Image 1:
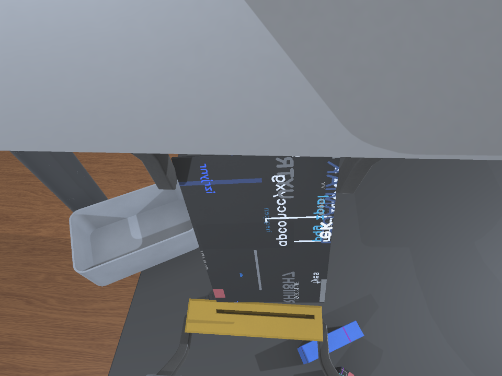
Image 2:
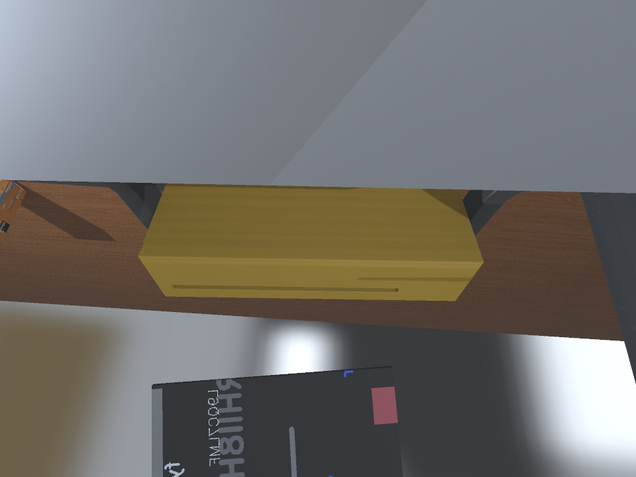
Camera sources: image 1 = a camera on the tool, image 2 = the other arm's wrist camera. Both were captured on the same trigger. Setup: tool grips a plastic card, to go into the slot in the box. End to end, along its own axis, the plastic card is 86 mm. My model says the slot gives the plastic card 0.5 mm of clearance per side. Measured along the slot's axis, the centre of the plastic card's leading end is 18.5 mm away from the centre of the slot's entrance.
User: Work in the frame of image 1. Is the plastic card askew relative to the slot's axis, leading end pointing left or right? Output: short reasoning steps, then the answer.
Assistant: Leading end at (269, 301)
50 mm back along its center line: (261, 232)
If it were straight, that would be at (271, 299)
The difference has a component of 8.1 px left
At about 2.74 px/mm, that's 8.1 / 2.74 = 3.0 mm
Its rear end leans asin(3.0 / 50) = 3° that way, so its leading end points right
=> Right
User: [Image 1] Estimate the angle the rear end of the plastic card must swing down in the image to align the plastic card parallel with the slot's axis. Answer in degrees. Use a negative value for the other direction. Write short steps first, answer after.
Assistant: Leading end at (269, 301)
50 mm back along its center line: (261, 232)
If it were straight, that would be at (271, 299)
The difference has a component of 69.7 px up in the image
At about 2.81 px/mm, that's 69.7 / 2.81 = 24.8 mm
Its rear end leans asin(24.8 / 50) = 30° that way, so its leading end points down in the image
=> 30
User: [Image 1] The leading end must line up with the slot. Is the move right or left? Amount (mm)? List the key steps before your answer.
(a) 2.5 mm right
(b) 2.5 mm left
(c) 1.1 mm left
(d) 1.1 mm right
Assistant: Leading end at (269, 301), slot at (264, 314)
Gap along the axis ≈ 18.5 mm
Pushed straight in, it lands at (268, 302)
Its miss has a component of 4.5 px right
Scale that way ≈ 1.78 px/mm
Offset = 4.5 / 1.78 = 2.5 mm
=> b
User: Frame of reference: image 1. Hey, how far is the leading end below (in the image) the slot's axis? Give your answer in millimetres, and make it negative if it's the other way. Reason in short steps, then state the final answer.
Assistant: Leading end at (269, 301), slot at (264, 314)
Gap along the axis ≈ 18.5 mm
Pushed straight in, it lands at (268, 302)
Its miss has a component of 11.9 px up in the image
Scale that way ≈ 1.94 px/mm
Offset = 11.9 / 1.94 = 6.1 mm
=> -6.1
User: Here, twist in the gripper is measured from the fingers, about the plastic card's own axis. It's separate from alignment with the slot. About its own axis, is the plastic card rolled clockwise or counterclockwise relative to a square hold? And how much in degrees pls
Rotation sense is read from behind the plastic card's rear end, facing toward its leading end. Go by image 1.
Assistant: 2° clockwise
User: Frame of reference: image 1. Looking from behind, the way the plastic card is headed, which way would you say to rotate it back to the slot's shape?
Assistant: Clockwise.
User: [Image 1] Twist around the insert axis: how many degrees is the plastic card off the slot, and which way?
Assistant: 2°, counterclockwise
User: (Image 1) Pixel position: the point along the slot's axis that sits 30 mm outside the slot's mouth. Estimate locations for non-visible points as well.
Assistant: (264, 315)
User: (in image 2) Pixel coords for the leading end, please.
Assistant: (273, 375)
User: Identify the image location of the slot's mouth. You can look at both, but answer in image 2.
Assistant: (286, 289)
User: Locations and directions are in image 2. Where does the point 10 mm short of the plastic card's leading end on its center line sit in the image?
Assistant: (275, 422)
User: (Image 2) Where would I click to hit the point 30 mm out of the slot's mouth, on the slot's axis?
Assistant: (277, 427)
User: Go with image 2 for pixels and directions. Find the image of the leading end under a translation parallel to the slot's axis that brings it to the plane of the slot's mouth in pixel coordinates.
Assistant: (279, 301)
